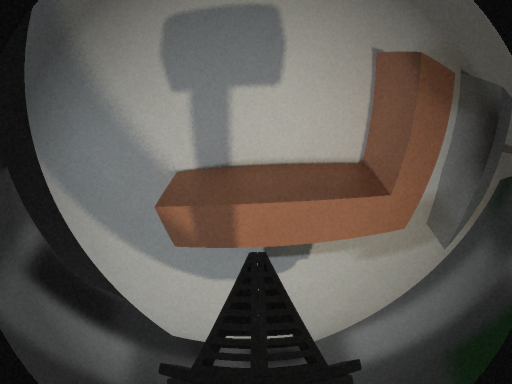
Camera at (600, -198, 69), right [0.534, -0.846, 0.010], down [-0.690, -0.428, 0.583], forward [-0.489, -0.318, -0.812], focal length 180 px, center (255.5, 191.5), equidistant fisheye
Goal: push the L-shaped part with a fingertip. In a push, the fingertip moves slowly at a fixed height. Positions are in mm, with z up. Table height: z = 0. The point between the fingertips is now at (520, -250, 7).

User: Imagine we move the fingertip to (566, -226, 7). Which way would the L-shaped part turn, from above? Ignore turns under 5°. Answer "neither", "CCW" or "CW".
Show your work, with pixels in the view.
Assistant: The push goes from (257, 259) to (268, 191).
In the view, it goes mostly up.
The center of mass is at (339, 176). Projected to the push's height, it's at (334, 169).
The push's line passes left of the center of mass.
Pushing up, left of the center of mass, turns it clockwise.
Answer: CW

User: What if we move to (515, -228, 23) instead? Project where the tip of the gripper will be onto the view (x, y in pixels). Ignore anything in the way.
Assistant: (218, 274)
